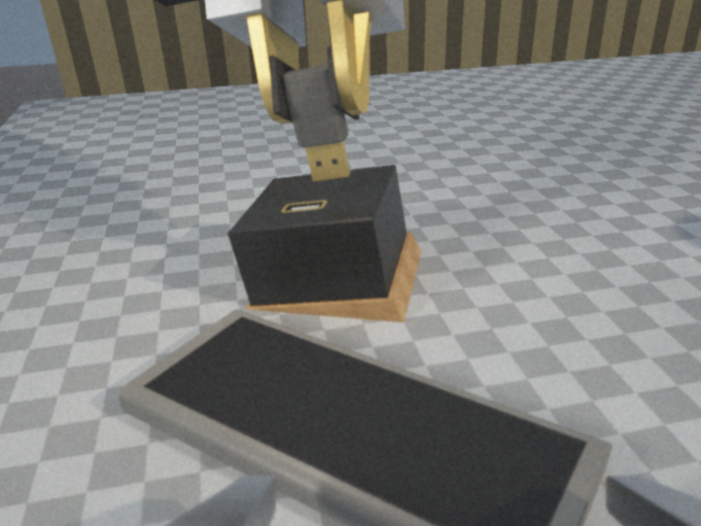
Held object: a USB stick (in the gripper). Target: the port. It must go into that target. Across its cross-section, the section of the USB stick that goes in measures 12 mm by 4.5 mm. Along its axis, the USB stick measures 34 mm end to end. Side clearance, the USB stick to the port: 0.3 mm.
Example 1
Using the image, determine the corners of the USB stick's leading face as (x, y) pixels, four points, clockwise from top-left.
(315, 176), (350, 172), (348, 177), (312, 181)

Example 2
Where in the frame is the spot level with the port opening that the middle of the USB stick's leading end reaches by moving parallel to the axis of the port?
(336, 199)

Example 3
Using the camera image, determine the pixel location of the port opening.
(304, 206)

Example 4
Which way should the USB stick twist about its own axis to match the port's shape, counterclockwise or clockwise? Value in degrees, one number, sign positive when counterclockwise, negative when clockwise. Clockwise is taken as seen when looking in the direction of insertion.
-3

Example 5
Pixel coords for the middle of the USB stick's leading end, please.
(331, 177)

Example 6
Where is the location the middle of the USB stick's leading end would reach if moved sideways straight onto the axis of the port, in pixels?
(298, 184)

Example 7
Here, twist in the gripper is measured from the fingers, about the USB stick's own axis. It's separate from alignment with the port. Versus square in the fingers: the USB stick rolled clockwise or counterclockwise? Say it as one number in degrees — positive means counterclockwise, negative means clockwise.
+4

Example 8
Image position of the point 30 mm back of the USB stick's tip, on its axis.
(310, 82)

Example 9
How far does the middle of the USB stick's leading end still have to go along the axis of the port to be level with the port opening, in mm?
7.8 mm
